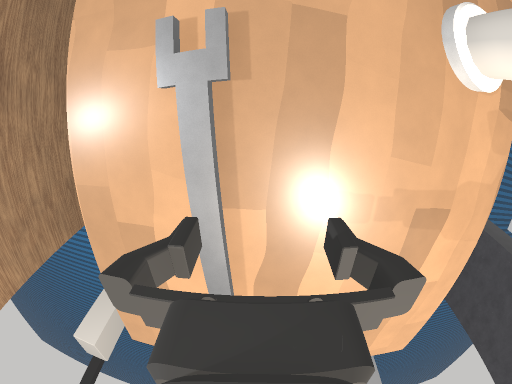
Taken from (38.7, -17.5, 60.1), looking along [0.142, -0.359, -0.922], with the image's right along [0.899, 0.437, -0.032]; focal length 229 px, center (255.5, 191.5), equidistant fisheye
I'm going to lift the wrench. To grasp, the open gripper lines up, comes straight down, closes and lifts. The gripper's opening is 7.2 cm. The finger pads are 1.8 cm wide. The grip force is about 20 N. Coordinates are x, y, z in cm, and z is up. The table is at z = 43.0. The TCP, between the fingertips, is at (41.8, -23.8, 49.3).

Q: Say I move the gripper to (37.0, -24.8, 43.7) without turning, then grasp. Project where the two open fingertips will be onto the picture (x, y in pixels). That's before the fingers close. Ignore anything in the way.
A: (161, 180) and (248, 180)

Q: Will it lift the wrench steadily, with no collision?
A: Yes

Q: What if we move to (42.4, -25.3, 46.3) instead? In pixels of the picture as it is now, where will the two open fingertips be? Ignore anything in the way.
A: (212, 228) and (312, 229)

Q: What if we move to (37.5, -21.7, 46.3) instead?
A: (164, 156) and (274, 154)

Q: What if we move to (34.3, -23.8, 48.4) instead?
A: (104, 174) and (207, 172)

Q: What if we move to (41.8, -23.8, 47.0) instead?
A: (208, 213) and (317, 214)
